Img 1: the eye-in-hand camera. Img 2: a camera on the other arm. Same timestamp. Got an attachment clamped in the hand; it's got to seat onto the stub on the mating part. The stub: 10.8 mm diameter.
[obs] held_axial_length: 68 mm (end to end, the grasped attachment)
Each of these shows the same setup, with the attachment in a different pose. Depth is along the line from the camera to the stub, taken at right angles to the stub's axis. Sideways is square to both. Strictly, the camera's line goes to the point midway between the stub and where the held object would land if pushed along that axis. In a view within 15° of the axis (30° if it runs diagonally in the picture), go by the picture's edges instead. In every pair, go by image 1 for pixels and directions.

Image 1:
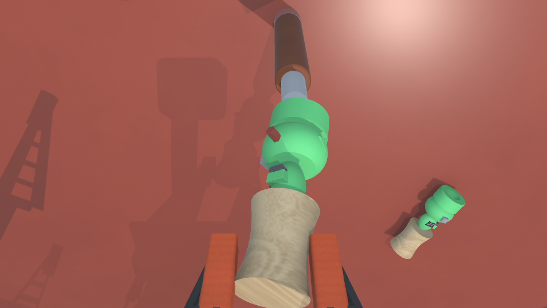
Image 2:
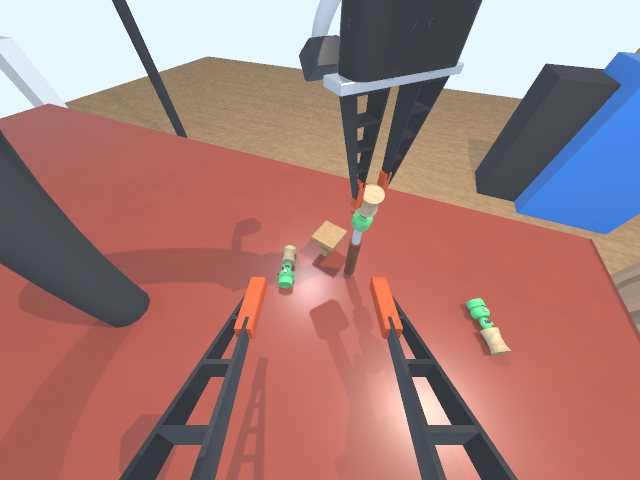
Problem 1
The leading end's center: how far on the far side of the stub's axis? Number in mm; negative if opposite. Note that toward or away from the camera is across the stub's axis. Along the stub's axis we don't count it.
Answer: -0.6
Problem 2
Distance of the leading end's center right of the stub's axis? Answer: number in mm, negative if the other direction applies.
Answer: 1.6
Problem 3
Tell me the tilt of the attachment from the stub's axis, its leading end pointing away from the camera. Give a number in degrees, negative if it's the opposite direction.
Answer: -14.4
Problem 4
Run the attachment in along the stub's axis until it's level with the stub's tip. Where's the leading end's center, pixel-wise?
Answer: (298, 102)

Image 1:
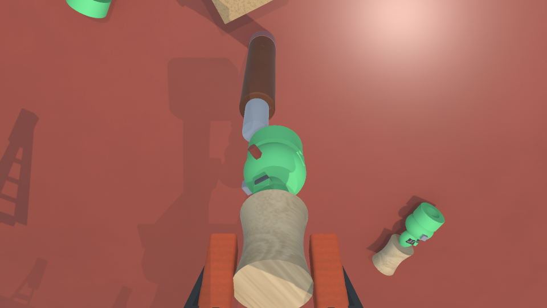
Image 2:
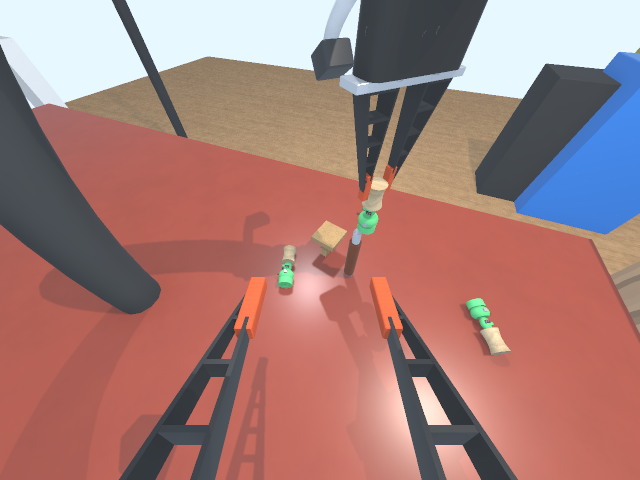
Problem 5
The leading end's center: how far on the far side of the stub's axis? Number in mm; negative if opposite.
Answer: 3.2
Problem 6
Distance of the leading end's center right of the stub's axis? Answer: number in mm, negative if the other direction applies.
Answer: 8.5
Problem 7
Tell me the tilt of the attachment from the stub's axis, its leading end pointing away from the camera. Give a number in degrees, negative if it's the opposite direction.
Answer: 0.4
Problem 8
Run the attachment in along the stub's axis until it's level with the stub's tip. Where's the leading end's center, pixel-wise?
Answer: (275, 139)

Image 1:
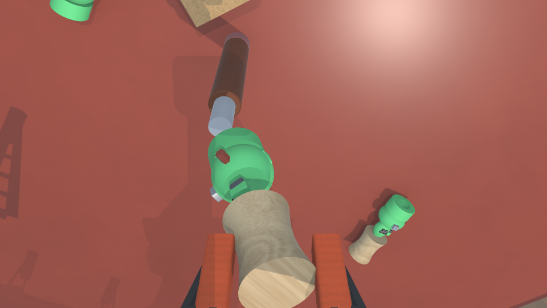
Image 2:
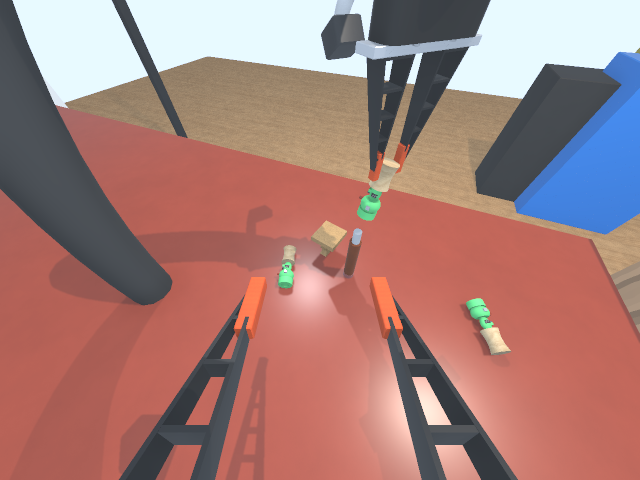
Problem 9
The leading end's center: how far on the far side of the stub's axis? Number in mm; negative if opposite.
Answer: -4.8
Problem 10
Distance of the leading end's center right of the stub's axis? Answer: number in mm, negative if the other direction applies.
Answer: 7.9
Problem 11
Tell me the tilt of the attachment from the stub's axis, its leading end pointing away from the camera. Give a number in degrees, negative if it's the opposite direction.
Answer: 4.0
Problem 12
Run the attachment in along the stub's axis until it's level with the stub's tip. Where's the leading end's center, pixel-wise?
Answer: (239, 121)

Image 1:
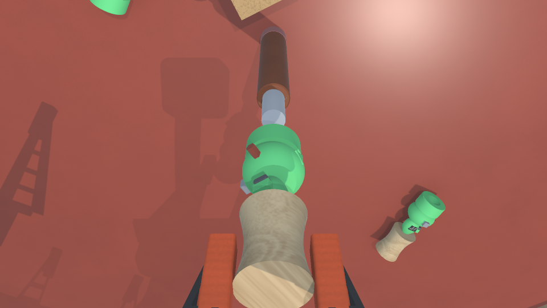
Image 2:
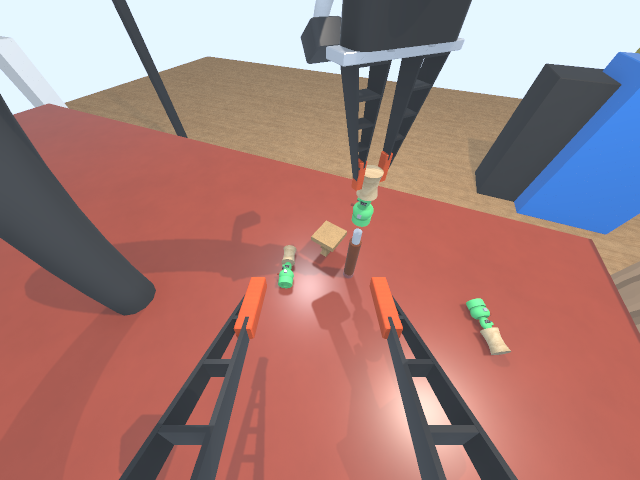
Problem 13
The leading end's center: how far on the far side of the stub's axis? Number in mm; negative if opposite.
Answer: 0.0
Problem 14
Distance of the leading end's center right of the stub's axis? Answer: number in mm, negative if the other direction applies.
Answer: 0.0
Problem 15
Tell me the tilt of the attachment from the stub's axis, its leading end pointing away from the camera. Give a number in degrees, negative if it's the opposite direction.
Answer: 0.0
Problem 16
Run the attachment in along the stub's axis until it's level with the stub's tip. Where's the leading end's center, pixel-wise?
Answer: (273, 120)

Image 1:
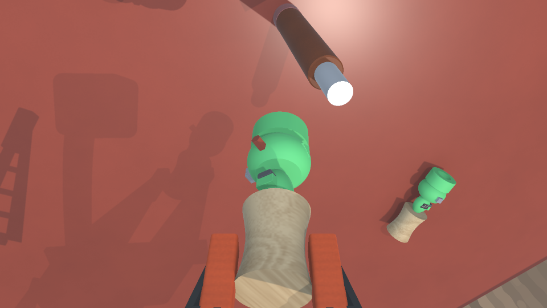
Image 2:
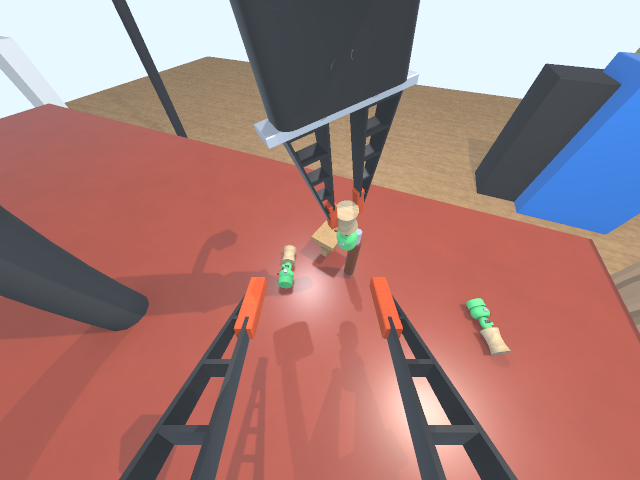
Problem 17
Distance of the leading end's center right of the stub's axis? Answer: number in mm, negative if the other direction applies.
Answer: -28.2
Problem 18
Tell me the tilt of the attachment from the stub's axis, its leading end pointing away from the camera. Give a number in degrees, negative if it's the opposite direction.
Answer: -0.9
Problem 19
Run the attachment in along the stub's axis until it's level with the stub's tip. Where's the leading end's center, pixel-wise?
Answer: (277, 124)
